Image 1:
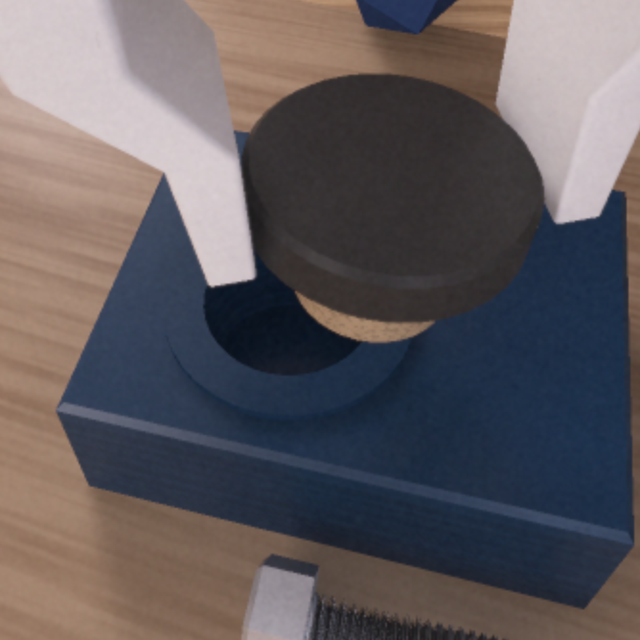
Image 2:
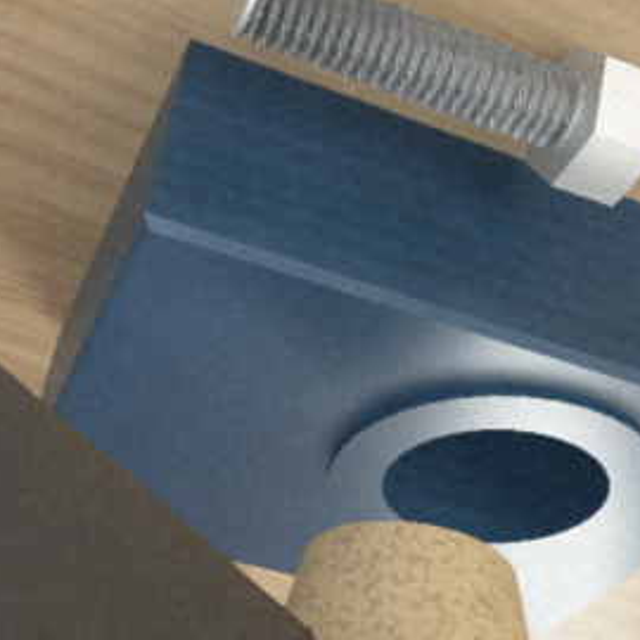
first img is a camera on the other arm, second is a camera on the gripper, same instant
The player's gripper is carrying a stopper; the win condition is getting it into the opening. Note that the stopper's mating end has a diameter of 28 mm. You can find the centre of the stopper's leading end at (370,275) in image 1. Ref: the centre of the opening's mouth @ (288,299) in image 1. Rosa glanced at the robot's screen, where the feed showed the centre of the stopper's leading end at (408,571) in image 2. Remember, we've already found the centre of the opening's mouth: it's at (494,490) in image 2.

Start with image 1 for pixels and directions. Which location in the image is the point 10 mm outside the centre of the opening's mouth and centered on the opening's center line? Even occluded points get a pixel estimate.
(288,262)
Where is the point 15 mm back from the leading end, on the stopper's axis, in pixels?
(383,206)
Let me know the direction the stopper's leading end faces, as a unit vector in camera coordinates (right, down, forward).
[-0.03, 0.70, 0.72]
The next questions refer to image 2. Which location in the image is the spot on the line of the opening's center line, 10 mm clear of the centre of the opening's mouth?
(500,572)
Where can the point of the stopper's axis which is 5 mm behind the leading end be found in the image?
(405,619)
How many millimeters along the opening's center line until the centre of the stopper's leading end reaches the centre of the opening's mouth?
14 mm
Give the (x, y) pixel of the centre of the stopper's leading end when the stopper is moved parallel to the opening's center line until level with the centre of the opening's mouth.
(408,455)
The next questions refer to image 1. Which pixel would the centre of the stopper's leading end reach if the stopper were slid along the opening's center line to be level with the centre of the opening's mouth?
(365,326)
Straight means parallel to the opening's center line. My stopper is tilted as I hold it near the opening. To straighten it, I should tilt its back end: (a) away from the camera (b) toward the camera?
b
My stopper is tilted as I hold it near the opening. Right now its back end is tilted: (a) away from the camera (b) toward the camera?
a
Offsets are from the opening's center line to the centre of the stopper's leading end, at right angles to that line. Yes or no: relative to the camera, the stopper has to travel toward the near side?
No
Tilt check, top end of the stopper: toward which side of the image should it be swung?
Left
